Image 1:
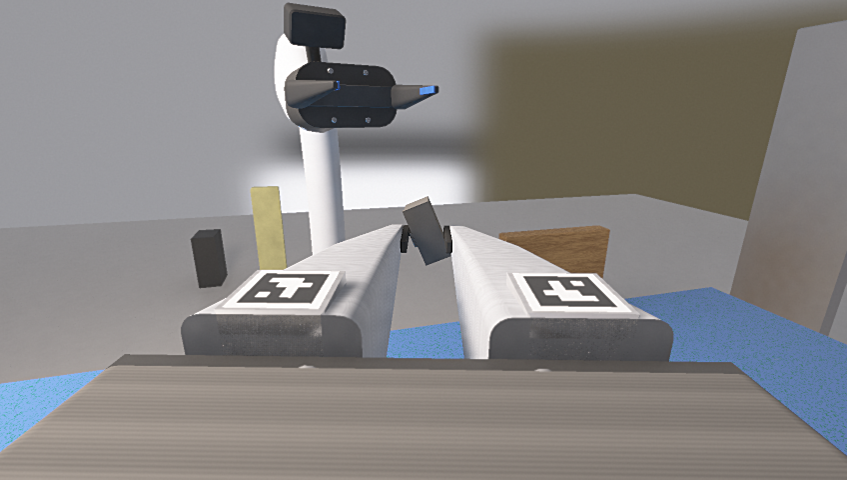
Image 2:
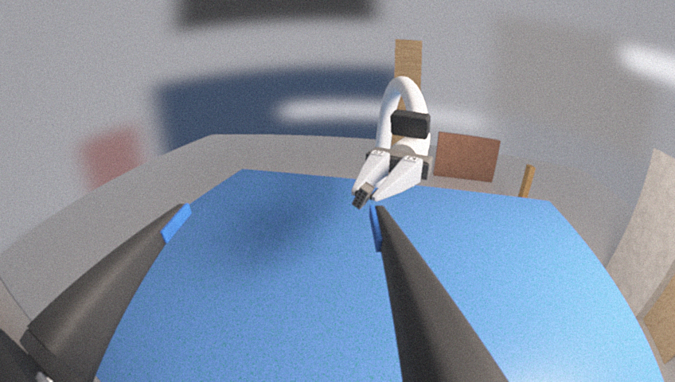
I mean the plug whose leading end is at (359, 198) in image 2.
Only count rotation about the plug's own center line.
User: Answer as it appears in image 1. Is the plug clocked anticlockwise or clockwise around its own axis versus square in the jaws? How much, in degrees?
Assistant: anticlockwise, 23°
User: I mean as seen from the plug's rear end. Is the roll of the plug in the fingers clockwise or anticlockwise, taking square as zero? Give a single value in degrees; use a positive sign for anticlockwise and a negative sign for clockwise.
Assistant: 23
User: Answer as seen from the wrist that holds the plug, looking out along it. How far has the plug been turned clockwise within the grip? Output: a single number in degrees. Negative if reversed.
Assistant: -23
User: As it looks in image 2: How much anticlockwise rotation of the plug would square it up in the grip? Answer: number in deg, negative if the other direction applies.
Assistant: 23
